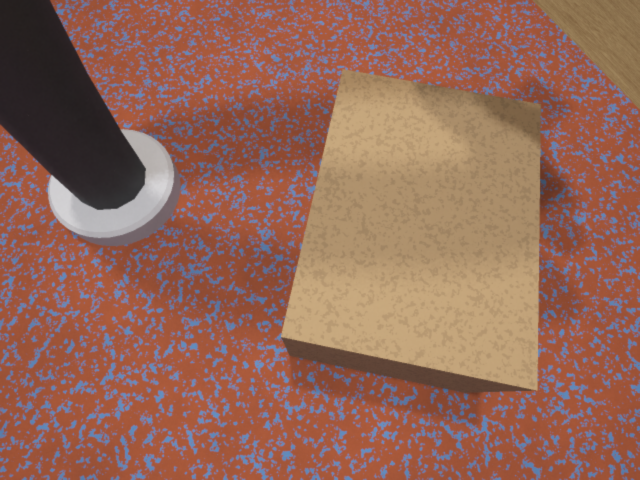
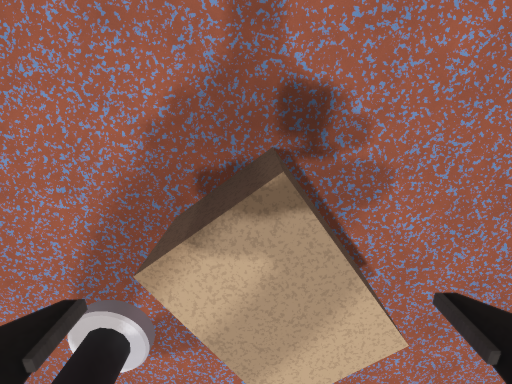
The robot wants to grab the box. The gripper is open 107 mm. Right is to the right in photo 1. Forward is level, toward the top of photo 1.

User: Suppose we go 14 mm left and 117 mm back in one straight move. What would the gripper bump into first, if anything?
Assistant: Nothing
